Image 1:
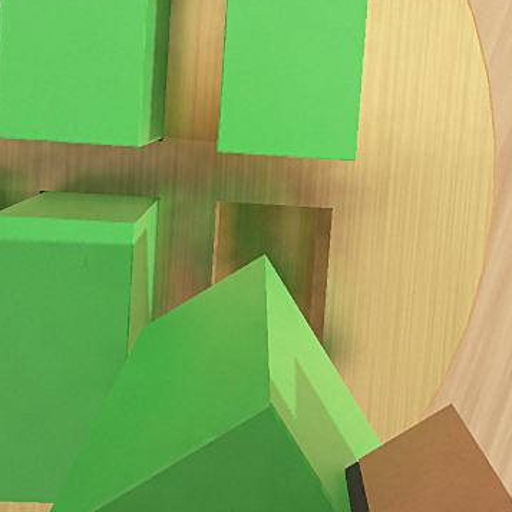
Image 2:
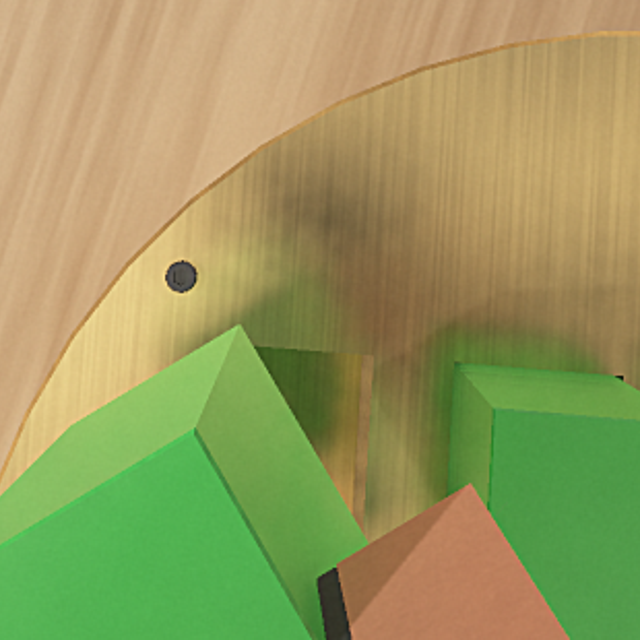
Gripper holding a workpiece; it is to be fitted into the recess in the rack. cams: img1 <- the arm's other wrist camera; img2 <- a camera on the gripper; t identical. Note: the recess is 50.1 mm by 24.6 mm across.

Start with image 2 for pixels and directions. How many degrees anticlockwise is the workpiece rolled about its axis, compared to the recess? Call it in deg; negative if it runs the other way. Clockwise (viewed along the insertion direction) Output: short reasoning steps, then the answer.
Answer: Across its leading end, its midline runs from [174, 610] to [347, 506]
Matched to the recess, that would run from [161, 549] to [361, 567]
So it's rolled about 35° anticlockwise
Answer: 35
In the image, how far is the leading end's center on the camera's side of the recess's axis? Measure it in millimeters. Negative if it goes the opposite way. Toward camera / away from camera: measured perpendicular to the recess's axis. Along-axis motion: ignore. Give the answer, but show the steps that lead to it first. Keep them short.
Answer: Image 2: leading end at [260, 558], recess at [280, 519]
Image 1: leading end at [280, 412], recess at [266, 320]
Let g be the gap along the axis, d the offset away from image 2's camera, and s the offset to the right in image 2
s ≈ -1.9 mm
In image 2 it looks 4.5 mm out along the axis: 0.3 g + 0.95 d + 0.02 s = 4.5
In image 1 it looks 15.2 mm out along the axis: 0.3 g - 0.93 d - 0.19 s = 15.2
Solving: g = 32.5 mm, d = -5.5 mm
Answer: 5.5
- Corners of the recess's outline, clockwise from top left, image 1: [216, 201], [332, 208], [315, 436], [201, 432]
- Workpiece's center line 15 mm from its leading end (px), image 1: [283, 458]
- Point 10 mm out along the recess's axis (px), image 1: [268, 336]
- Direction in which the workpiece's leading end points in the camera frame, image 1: [-0.05, -0.08, 1.00]
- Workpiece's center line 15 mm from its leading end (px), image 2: [256, 609]
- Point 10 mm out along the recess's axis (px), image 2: [278, 542]
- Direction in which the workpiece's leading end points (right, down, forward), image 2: [0.05, 0.08, 1.00]
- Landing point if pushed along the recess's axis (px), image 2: [271, 480]
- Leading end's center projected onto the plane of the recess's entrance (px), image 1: [273, 346]
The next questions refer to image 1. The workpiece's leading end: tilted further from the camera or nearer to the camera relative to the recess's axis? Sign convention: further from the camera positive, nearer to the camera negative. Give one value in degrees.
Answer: -1
